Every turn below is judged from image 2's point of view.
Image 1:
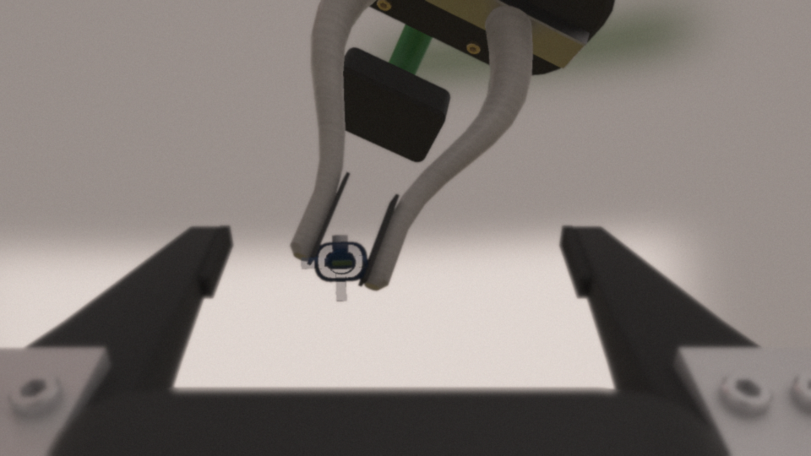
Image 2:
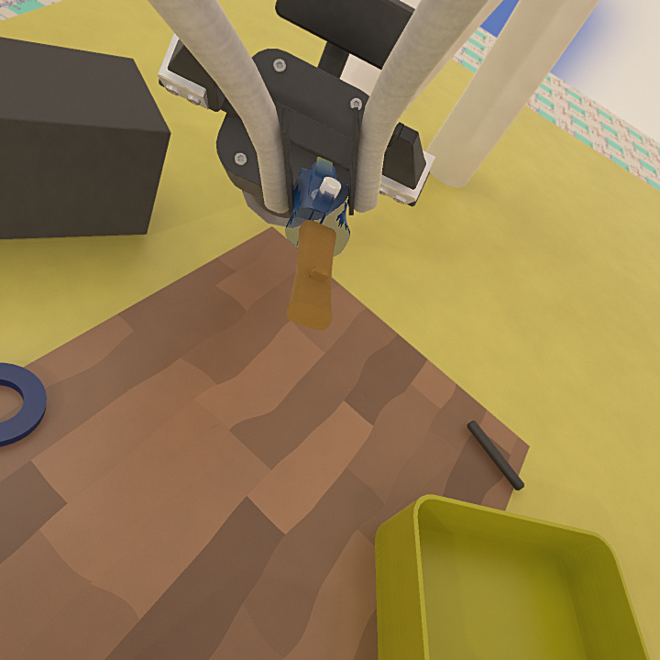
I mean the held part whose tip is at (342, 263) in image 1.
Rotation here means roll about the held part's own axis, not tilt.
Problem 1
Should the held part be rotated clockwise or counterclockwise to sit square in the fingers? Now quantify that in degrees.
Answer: Counterclockwise, 25 degrees

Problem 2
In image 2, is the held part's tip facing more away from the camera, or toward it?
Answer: Away

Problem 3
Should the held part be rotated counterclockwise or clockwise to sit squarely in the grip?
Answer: Counterclockwise
